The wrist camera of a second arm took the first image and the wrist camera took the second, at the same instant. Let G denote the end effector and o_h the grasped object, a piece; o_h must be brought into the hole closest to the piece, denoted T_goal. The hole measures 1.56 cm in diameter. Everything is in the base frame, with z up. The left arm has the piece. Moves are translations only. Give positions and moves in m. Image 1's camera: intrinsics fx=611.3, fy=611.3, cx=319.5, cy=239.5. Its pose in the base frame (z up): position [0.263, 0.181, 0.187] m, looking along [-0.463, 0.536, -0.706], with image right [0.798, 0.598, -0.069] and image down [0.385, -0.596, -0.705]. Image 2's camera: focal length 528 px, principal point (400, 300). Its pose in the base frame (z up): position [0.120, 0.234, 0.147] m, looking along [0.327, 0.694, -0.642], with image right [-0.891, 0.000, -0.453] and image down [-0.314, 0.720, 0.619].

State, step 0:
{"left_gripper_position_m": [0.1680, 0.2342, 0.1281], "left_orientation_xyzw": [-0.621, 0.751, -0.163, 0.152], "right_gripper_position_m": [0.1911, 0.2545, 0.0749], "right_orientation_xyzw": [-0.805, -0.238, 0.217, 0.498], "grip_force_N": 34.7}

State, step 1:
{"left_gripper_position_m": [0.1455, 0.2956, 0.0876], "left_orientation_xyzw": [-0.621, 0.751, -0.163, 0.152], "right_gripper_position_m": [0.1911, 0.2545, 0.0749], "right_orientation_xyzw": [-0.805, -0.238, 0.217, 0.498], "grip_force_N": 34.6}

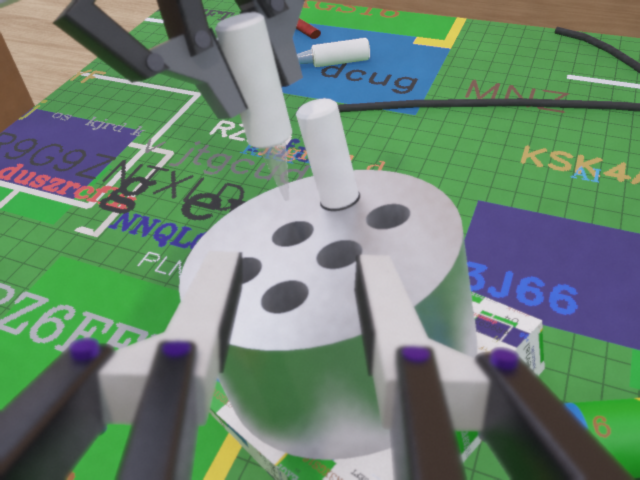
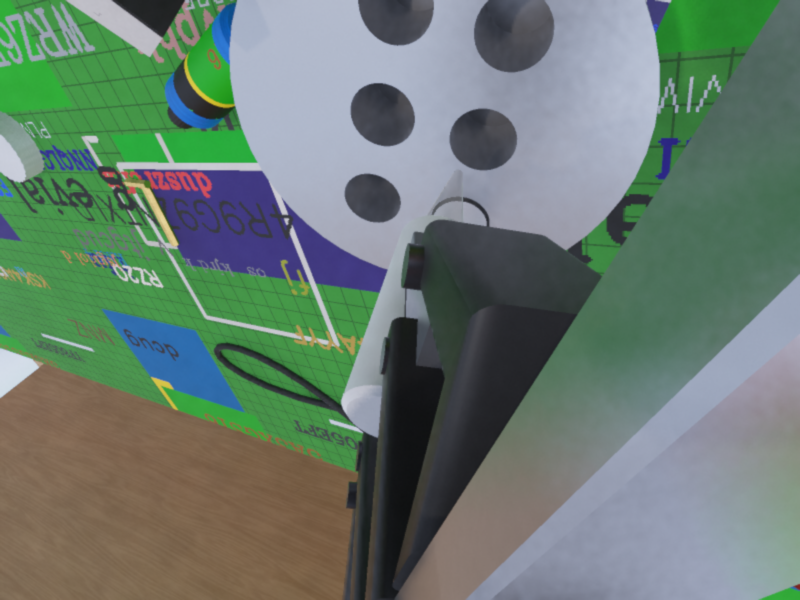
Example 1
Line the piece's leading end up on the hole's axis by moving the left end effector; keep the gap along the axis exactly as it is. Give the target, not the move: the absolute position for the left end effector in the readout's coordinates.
[0.1422, 0.2961, 0.0868]
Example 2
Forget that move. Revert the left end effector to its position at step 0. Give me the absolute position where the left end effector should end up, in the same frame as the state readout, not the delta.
[0.1680, 0.2342, 0.1281]
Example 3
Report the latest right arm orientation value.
[-0.805, -0.238, 0.217, 0.498]
